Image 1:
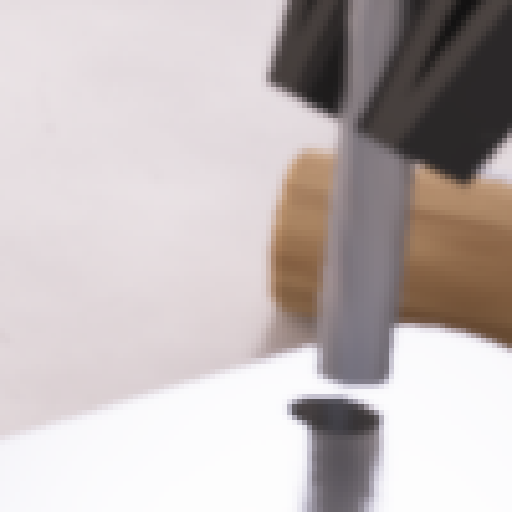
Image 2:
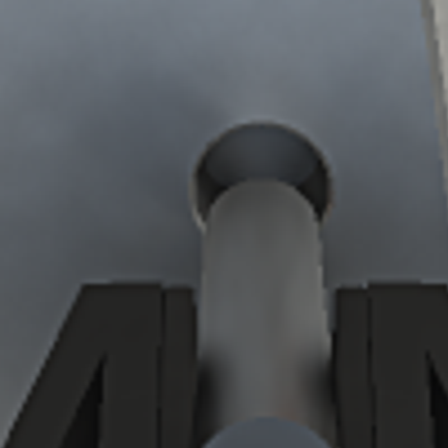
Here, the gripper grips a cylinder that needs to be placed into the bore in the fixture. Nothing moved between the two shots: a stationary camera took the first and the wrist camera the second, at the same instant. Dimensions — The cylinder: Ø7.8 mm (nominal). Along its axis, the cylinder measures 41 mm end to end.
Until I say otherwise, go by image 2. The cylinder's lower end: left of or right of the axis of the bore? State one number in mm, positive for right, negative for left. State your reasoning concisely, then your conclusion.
Leading end at (261, 232), bore at (261, 191)
Gap along the axis ≈ 4.0 mm
Pushed straight in, it lands at (261, 214)
Its miss has a component of 1.1 px left
Scale that way ≈ 14.15 px/mm
Offset = 1.1 / 14.15 = 0.1 mm
So: -0.1
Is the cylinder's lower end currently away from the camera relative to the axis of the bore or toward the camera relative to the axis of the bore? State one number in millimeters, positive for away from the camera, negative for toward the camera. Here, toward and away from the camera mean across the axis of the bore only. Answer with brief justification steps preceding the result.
Image 2: leading end at (261, 232), bore at (261, 191)
Image 1: leading end at (352, 374), bore at (335, 413)
Let g be the gap along the axis, d the offset away from image 2's camera, and s the offset to the right in image 2
s ≈ -0.1 mm
In image 2 it looks 2.8 mm out along the axis: 0.3 g + 0.95 d = 2.8
In image 1 it looks 4.1 mm out along the axis: 0.92 g + 0.25 d + 0.29 s = 4.1
Solving: g = 4.0 mm, d = 1.7 mm
So: 1.7
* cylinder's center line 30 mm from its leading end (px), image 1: (382, 90)
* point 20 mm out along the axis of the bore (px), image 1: (354, 226)
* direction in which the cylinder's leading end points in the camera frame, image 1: [-0.05, 0.96, 0.29]
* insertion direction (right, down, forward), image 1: [-0.05, 0.96, 0.29]
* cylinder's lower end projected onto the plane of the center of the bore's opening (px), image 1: (349, 411)
